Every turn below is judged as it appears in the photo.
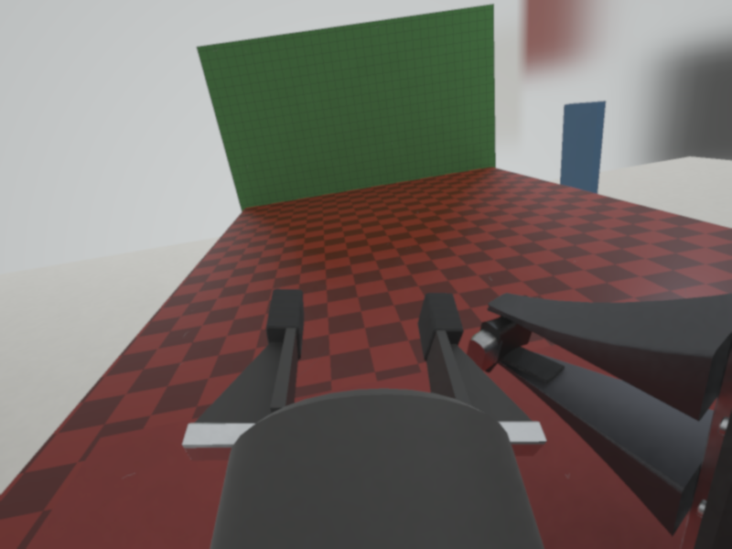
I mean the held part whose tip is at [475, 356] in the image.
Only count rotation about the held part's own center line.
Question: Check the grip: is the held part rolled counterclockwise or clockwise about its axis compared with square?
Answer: Clockwise
